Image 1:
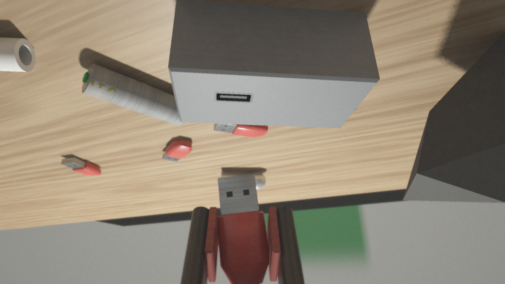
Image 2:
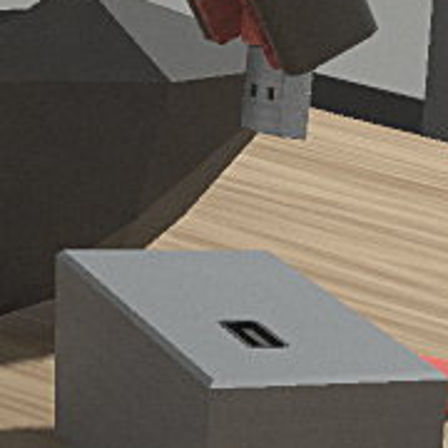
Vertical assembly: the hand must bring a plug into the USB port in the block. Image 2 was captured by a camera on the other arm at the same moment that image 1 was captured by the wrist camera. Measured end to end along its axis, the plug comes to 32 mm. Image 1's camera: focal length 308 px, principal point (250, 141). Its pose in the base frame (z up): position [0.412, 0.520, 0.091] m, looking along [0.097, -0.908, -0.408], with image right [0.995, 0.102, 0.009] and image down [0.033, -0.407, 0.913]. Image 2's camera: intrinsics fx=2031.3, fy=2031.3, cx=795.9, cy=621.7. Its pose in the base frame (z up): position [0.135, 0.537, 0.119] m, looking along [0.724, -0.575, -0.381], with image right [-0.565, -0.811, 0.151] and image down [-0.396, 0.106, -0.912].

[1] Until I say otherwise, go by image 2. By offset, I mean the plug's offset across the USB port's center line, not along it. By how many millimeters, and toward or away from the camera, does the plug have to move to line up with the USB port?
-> 2.0 mm toward the camera.

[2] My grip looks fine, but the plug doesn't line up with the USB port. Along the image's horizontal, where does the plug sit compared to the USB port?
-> To the right of it.

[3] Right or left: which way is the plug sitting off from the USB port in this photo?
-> right

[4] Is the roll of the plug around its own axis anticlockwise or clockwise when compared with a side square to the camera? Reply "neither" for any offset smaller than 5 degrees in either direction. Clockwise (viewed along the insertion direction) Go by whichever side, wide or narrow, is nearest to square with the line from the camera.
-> Anticlockwise

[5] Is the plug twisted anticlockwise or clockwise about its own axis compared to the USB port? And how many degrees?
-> Anticlockwise, 5 degrees

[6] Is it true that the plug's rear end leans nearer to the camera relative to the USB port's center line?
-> No

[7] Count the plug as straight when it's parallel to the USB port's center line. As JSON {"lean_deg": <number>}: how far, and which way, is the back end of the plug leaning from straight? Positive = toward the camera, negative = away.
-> {"lean_deg": -8}

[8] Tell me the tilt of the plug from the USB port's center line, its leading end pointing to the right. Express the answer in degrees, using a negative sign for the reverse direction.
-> -2
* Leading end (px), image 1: (236, 177)
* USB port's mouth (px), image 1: (233, 97)
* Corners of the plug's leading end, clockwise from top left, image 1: (217, 177), (254, 173), (254, 176), (218, 180)
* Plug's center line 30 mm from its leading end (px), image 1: (246, 275)
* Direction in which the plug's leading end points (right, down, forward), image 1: [-0.12, -0.94, 0.32]
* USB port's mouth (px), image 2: (253, 334)
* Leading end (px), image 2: (273, 134)
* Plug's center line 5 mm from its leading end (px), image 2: (276, 98)
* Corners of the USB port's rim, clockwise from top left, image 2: (221, 322), (253, 321), (284, 346), (252, 346)
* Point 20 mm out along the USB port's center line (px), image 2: (259, 200)
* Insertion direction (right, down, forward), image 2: [-0.15, 0.91, 0.38]
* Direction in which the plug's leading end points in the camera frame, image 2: [-0.15, 0.96, 0.24]
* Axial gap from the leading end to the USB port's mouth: 29.3 mm
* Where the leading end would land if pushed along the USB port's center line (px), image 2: (262, 331)
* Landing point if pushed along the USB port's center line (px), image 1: (237, 100)
